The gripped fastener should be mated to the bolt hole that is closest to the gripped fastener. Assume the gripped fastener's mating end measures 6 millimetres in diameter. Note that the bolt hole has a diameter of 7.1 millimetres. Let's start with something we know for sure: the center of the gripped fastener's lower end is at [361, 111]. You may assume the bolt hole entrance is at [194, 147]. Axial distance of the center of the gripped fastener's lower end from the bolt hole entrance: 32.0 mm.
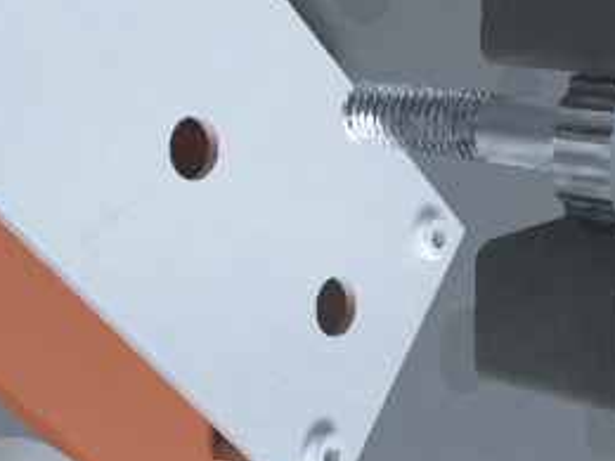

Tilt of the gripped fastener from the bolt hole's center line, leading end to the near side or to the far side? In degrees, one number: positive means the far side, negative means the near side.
-1.9

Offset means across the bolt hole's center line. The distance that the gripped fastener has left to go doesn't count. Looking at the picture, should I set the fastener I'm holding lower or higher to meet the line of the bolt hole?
lower

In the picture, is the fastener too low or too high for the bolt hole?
It's too high in the picture.

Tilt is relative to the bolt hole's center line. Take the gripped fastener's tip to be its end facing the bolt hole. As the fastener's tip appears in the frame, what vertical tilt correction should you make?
Tip tilted down

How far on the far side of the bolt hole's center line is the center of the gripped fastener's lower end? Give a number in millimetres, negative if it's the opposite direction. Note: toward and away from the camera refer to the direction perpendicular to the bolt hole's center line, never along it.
-8

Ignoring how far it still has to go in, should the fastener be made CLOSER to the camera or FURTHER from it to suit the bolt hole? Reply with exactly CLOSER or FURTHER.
FURTHER

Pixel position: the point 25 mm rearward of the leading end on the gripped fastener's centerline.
[595, 140]

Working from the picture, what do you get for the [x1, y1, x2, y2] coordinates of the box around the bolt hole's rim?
[168, 115, 218, 180]

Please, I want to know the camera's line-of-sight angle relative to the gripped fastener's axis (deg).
50.2 degrees

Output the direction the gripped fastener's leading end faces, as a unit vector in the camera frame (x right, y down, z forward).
[-0.83, -0.03, 0.56]

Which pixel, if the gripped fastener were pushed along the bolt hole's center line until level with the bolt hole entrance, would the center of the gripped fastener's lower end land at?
[133, 125]

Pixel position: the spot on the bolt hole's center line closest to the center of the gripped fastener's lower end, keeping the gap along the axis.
[420, 137]

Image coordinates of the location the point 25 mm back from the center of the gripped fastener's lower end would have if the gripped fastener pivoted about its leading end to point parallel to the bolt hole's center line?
[589, 97]
